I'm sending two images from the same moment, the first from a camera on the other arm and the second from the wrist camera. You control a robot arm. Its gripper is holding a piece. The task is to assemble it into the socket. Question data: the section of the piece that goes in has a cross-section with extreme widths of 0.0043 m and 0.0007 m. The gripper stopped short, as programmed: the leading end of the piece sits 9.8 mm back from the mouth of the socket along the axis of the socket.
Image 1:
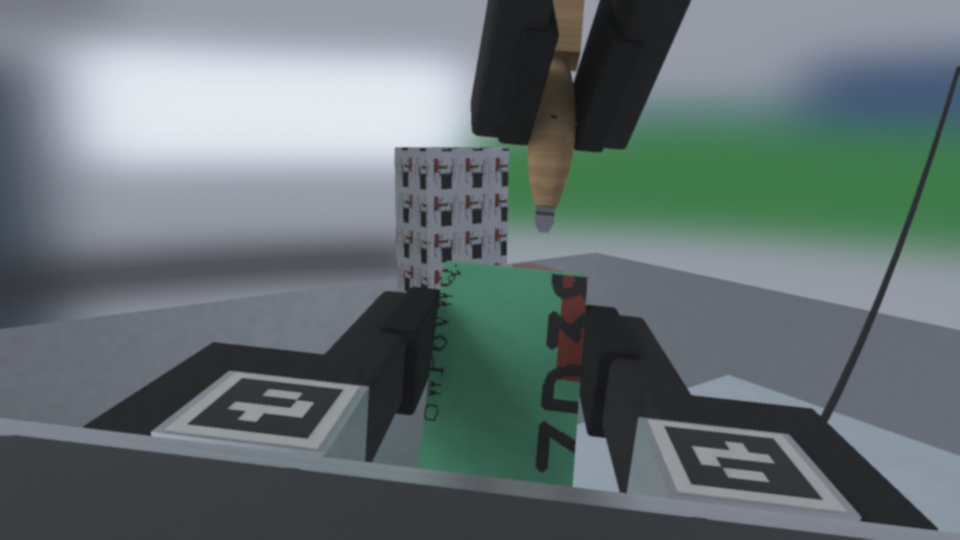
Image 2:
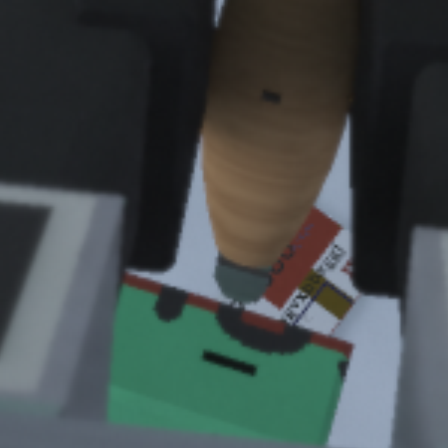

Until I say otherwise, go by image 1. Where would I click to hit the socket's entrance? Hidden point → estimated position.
(540, 276)
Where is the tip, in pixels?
(543, 232)
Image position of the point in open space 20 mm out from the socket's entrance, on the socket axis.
(548, 192)
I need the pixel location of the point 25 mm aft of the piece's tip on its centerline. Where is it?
(552, 129)
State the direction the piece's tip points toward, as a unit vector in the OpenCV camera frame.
[-0.10, 0.97, -0.22]
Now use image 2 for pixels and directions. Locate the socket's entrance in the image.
(229, 362)
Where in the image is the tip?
(237, 299)
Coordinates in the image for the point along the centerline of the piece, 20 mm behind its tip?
(270, 129)
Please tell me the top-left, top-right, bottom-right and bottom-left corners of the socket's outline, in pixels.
(204, 349), (257, 366), (254, 376), (200, 359)
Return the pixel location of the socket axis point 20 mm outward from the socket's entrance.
(263, 203)
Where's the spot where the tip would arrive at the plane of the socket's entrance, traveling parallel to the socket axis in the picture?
(221, 374)
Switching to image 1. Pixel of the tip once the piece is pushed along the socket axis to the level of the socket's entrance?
(539, 274)
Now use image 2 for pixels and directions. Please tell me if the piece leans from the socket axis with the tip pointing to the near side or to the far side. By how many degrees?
1 degree to the far side
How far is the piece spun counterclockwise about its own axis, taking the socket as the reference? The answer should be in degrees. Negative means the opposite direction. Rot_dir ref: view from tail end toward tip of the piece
0
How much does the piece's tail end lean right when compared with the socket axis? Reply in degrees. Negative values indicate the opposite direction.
-1
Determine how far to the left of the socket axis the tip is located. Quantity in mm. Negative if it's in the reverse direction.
0.5
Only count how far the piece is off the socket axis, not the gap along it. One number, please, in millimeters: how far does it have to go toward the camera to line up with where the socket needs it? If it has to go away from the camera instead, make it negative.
-1.3 mm
